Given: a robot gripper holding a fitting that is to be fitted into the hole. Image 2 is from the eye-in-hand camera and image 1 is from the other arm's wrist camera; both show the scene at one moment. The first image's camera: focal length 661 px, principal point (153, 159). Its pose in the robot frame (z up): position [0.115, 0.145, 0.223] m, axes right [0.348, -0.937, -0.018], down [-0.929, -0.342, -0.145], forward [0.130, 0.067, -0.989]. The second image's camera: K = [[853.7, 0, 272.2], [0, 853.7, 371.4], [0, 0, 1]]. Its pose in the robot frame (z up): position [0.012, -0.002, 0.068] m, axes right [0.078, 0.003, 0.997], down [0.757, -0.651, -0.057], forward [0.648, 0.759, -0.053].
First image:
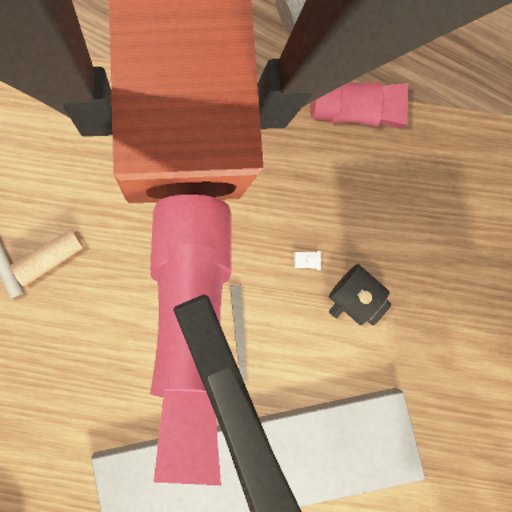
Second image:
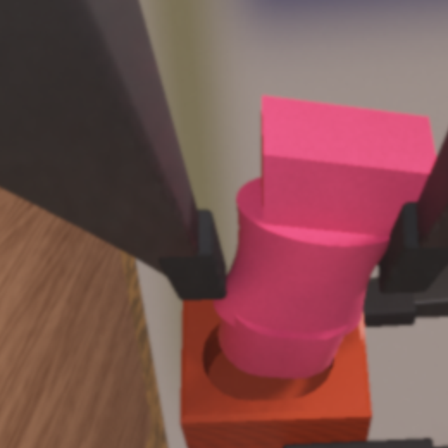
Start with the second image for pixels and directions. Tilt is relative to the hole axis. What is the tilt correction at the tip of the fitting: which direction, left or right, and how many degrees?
Right, 12°

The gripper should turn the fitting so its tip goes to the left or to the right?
So the tip goes to the right.

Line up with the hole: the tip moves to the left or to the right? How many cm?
Left, 0.20 cm

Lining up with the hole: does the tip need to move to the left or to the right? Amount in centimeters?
Left, 0.20 cm

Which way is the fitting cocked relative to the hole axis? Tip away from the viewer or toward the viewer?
Toward

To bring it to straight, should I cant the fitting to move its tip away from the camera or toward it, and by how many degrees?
Tip away from the camera, 4°

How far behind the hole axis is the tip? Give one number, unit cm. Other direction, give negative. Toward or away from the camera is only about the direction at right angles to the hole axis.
0.01

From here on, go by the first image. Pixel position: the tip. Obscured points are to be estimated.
(191, 212)

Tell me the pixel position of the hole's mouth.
(190, 191)

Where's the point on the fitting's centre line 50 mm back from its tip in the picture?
(186, 428)

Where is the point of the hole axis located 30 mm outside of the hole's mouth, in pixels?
(196, 312)

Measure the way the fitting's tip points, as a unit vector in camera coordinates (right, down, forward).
[0.04, -0.92, 0.40]

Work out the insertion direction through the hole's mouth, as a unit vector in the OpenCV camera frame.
[-0.04, -0.98, 0.20]

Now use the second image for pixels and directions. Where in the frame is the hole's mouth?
(268, 354)

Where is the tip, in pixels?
(276, 342)

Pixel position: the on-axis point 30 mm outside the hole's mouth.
(264, 281)

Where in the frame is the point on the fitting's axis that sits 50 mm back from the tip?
(333, 180)

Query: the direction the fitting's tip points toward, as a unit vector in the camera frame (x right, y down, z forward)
[-0.19, 0.52, 0.84]

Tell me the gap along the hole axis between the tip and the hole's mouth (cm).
0.55 cm

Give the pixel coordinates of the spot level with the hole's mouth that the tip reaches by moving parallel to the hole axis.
(277, 353)

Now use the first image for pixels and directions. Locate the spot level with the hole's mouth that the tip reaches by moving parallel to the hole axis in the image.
(190, 190)
